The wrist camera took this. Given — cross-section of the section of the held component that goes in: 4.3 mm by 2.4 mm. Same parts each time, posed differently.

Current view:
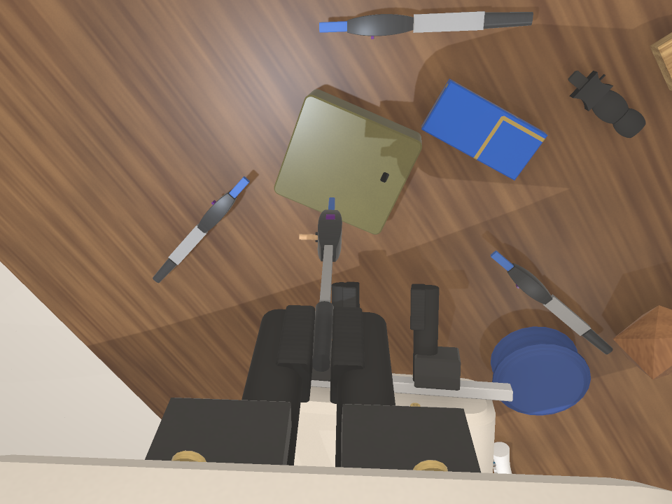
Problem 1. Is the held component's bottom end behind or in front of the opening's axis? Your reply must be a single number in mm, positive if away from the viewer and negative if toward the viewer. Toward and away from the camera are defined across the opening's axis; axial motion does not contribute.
-3
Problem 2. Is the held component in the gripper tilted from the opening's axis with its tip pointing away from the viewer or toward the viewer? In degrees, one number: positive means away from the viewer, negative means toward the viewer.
-1
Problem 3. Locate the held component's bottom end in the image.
[332, 202]
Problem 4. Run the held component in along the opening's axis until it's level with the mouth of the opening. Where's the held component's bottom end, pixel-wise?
[347, 162]
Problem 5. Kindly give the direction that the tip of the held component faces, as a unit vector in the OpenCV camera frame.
[0.03, -0.50, 0.87]

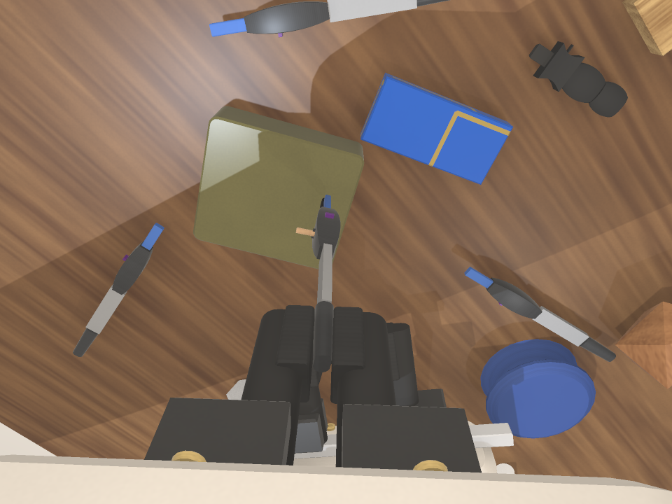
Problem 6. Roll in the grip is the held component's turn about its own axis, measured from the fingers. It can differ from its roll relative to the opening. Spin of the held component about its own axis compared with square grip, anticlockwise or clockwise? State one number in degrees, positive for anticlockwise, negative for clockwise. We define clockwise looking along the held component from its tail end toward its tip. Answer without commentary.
-12
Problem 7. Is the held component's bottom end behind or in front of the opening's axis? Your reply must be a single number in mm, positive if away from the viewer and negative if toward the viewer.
-3
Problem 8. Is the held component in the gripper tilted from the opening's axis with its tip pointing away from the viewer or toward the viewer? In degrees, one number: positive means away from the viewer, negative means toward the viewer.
-1
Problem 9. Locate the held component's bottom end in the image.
[327, 199]
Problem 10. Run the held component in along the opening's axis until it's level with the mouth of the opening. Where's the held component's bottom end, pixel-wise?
[327, 196]
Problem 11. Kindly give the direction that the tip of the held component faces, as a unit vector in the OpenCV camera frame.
[0.00, -0.51, 0.86]

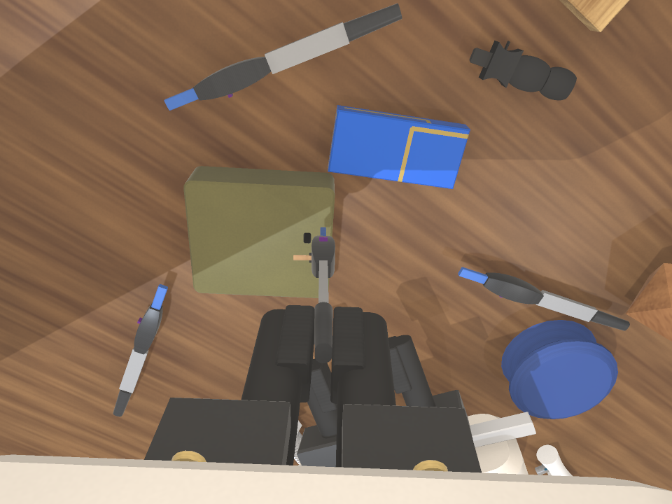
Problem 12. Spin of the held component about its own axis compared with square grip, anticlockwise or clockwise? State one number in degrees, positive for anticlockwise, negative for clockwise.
0
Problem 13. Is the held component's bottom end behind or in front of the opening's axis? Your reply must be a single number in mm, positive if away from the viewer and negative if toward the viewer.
-6
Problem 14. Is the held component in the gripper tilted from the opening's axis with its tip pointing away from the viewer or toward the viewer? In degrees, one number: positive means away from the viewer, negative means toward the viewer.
10
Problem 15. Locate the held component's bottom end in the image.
[323, 231]
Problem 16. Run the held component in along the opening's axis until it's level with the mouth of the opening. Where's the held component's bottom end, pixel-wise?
[323, 225]
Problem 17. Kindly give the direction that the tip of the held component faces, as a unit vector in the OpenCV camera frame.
[-0.02, -0.34, 0.94]

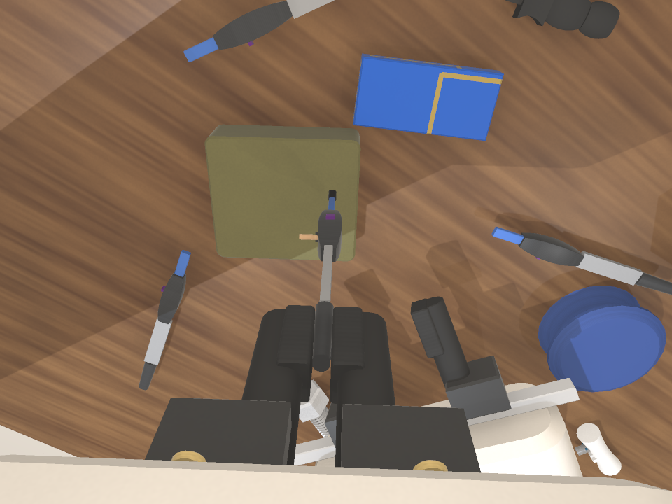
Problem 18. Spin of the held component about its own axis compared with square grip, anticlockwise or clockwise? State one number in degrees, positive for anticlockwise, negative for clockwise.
0
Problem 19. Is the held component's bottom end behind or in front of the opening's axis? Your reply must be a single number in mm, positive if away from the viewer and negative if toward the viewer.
0
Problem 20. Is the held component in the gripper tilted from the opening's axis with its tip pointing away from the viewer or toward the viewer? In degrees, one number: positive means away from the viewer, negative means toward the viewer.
0
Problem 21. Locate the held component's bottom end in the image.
[332, 202]
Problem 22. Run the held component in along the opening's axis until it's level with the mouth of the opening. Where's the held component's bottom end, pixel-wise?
[332, 195]
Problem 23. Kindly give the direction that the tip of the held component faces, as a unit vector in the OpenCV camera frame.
[0.03, -0.50, 0.87]

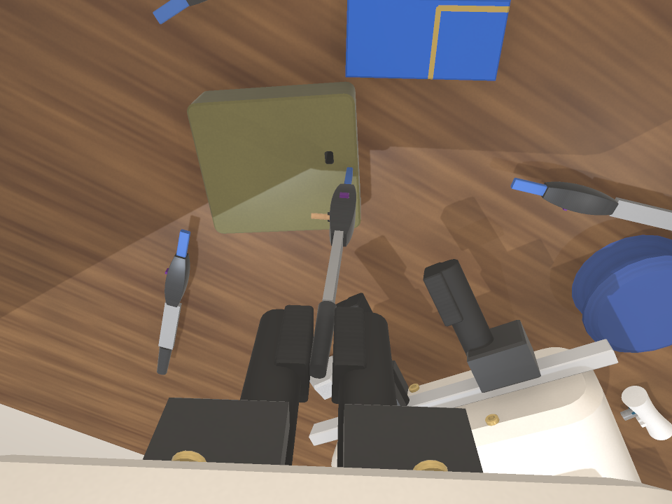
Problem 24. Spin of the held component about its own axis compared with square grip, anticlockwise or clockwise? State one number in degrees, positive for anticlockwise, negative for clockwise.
0
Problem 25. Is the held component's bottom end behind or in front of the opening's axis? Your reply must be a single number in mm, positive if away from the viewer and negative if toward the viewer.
5
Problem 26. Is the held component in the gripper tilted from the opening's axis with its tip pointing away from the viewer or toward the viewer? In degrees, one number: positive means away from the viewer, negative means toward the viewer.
-7
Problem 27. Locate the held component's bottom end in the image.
[349, 171]
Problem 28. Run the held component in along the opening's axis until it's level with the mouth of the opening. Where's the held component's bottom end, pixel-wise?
[349, 171]
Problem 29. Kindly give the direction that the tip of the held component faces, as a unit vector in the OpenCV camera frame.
[0.11, -0.63, 0.76]

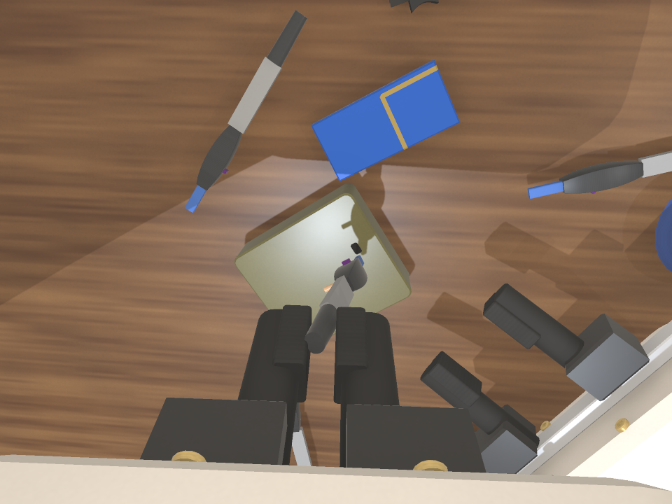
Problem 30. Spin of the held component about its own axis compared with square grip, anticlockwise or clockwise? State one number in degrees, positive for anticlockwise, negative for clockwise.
29
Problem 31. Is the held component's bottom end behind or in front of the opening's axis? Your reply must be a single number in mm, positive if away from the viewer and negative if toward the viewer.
3
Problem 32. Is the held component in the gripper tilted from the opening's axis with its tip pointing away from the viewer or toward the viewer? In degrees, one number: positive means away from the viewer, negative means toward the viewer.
10
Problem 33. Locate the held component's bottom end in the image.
[359, 260]
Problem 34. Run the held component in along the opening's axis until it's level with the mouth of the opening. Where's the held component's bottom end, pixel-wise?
[360, 254]
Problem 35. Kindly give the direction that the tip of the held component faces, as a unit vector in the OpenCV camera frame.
[0.17, -0.19, 0.97]

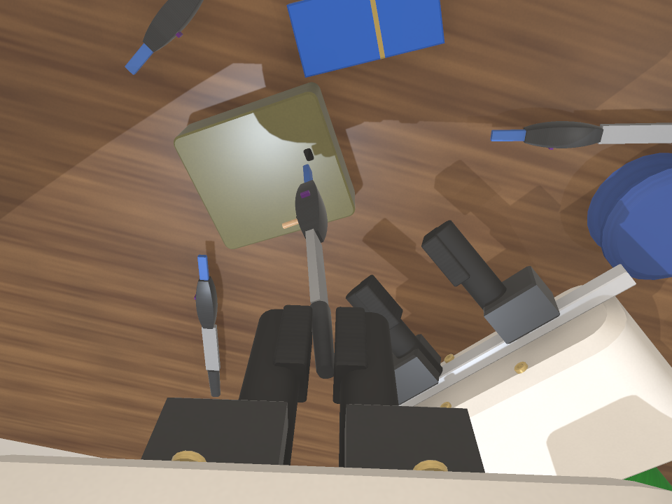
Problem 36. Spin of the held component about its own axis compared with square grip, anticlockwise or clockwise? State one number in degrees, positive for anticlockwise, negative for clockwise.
21
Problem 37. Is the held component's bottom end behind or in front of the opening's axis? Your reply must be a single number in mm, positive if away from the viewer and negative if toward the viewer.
1
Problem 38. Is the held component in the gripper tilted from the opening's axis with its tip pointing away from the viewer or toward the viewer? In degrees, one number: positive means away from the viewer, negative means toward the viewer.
-8
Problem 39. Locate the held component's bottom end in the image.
[307, 169]
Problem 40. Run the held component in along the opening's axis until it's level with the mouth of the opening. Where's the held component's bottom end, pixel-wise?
[309, 158]
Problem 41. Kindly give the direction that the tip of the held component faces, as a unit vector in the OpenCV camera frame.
[-0.09, -0.65, 0.76]

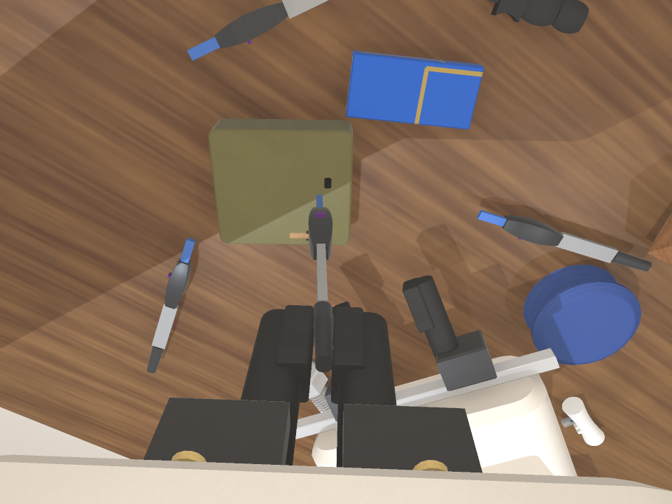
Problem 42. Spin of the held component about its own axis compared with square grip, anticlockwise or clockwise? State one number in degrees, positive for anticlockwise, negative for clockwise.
0
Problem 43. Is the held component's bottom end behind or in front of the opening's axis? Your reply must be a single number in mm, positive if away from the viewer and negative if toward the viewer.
-2
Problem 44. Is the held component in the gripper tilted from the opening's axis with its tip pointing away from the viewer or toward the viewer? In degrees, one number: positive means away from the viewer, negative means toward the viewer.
0
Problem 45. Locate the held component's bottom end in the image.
[319, 199]
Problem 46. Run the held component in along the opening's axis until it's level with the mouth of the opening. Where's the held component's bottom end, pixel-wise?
[321, 178]
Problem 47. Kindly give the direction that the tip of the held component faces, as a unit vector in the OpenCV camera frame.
[-0.03, -0.51, 0.86]
